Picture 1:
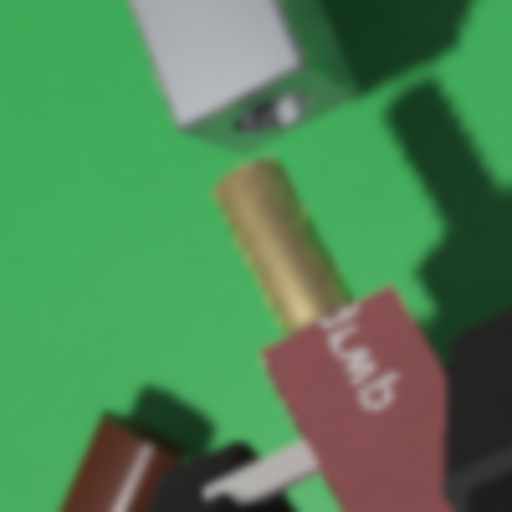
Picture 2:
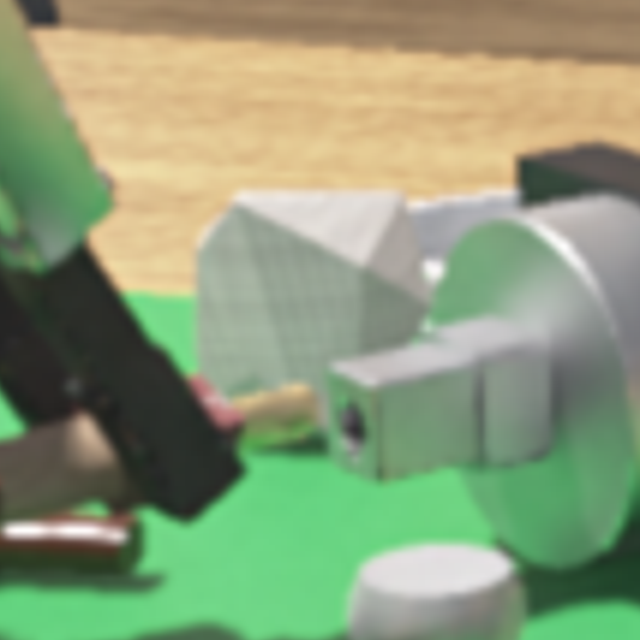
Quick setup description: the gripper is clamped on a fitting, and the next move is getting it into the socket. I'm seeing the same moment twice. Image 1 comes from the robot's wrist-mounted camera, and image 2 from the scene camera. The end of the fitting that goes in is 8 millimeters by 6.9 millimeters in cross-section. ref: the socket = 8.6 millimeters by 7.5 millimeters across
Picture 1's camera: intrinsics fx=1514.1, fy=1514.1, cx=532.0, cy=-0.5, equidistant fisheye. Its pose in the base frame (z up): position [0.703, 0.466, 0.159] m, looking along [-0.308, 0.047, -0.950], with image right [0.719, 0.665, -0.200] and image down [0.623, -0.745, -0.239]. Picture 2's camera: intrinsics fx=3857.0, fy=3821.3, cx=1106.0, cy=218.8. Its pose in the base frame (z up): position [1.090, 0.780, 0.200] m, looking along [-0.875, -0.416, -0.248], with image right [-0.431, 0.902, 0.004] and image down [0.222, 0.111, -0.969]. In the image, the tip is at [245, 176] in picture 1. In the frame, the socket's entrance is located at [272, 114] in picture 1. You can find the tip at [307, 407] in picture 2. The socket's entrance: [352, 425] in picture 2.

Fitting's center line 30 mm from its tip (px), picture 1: [404, 471]
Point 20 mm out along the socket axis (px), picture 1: [356, 311]
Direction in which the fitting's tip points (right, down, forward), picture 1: [-0.50, -0.81, 0.32]
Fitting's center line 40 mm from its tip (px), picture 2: [70, 466]
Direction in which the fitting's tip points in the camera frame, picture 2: [0.67, -0.17, 0.72]
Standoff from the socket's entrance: 5 mm
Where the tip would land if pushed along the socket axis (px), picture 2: [337, 400]
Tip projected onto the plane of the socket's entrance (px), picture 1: [225, 126]

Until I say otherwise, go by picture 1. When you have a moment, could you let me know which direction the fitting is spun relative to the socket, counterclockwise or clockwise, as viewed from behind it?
Clockwise

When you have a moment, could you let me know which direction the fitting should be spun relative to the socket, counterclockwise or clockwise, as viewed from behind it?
Counterclockwise

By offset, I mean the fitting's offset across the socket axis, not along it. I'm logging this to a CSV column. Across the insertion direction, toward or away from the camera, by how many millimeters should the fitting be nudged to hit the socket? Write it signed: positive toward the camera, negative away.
-2

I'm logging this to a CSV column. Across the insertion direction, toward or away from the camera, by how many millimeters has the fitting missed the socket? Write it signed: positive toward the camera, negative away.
2

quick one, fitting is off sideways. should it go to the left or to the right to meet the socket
to the right

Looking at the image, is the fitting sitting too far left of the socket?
Yes

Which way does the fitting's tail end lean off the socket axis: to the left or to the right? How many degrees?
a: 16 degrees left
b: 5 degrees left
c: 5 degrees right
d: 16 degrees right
c

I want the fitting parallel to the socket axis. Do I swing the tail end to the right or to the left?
Left
